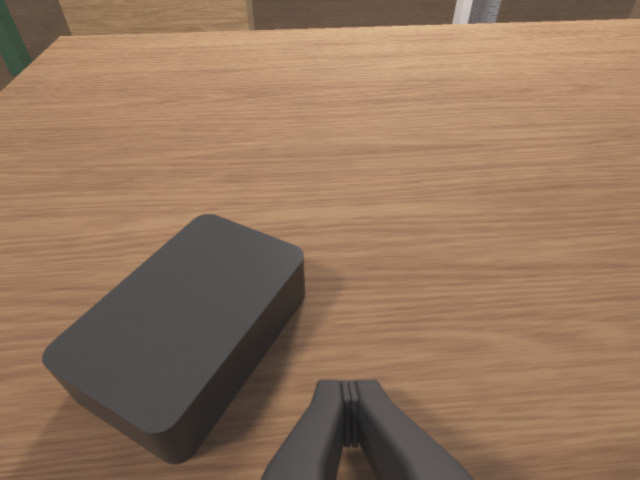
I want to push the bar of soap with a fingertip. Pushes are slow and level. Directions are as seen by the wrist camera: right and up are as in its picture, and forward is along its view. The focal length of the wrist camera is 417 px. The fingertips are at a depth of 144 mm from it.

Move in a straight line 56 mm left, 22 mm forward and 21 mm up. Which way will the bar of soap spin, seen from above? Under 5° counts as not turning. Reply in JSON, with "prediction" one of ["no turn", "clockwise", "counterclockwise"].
{"prediction": "no turn"}

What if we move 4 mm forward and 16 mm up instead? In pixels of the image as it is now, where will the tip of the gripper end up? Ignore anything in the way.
[347, 352]

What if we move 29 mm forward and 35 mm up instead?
[343, 289]

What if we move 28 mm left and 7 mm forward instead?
[269, 393]

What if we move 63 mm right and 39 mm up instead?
[530, 289]
